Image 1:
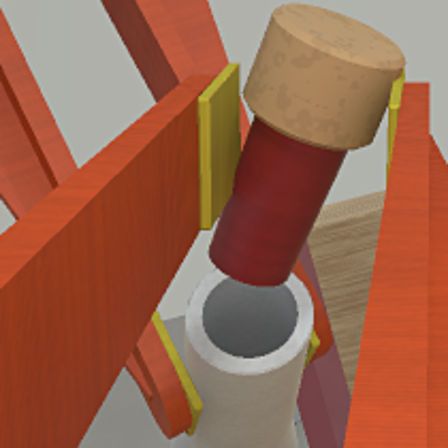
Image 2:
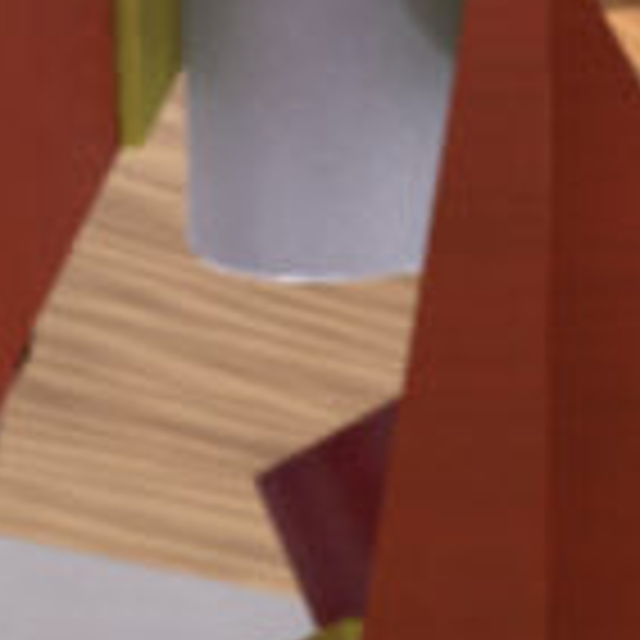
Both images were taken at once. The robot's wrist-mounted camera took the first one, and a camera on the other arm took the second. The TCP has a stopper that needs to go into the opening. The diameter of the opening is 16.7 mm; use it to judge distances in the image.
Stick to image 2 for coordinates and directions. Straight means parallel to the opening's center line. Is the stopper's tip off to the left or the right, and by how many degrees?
The left, 25°
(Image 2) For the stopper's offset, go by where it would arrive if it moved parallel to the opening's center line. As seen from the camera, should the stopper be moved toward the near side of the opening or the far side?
far
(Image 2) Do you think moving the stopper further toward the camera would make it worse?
Yes
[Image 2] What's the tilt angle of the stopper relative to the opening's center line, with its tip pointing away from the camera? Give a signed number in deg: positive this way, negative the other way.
21
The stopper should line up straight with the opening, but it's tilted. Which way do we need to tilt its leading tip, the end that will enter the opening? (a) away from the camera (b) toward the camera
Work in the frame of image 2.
b
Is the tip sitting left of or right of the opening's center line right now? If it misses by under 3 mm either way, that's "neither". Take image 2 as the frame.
neither
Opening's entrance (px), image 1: (250, 313)
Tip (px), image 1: (249, 261)
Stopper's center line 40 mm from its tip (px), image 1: (335, 49)
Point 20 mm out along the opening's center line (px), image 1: (257, 254)
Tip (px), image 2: (337, 429)
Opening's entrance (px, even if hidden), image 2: (335, 236)
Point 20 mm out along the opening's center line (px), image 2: (340, 491)
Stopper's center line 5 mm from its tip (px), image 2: (367, 491)
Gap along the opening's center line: 14 mm
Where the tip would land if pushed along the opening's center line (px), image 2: (334, 246)
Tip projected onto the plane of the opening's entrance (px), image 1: (245, 302)
